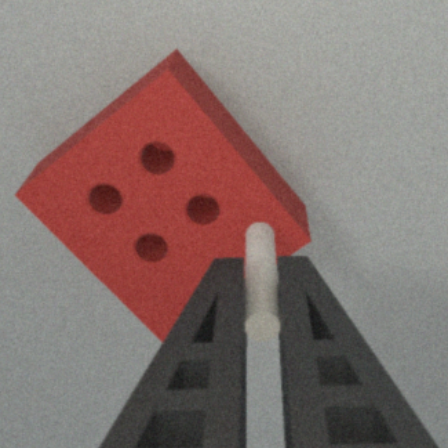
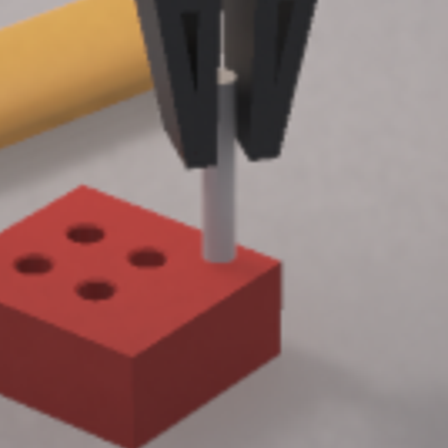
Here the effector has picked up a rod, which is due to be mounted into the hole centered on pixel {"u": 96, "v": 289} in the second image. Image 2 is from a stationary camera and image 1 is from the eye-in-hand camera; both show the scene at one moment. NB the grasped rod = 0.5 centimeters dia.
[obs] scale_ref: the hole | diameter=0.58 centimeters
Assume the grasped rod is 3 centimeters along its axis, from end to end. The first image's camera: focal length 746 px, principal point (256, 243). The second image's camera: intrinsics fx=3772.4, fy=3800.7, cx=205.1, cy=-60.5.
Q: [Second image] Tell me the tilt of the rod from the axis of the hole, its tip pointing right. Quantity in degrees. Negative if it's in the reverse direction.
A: 0
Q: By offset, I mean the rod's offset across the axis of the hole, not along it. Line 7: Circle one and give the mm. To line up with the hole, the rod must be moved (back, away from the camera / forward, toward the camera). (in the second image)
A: Forward, toward the camera, 8 mm
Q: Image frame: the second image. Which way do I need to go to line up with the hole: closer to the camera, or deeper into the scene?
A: Closer to the camera.
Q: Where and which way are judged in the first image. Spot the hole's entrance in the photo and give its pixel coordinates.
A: (151, 249)
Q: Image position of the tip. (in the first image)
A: (260, 235)
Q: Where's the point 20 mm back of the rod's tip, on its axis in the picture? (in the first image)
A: (261, 291)
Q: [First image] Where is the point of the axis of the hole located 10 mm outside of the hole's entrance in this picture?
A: (144, 276)
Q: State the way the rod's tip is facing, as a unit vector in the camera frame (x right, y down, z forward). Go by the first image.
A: [-0.01, -0.45, 0.90]
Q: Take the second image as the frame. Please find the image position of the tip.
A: (219, 255)
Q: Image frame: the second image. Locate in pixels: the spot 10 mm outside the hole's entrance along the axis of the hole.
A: (95, 230)
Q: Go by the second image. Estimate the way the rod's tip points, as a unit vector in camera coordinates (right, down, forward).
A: [0.00, 0.91, 0.42]
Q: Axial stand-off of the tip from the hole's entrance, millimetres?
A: 1 mm
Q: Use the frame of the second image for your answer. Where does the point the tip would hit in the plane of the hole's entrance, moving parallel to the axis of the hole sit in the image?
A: (219, 262)
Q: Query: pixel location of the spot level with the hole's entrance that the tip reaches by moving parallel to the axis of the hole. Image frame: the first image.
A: (260, 231)
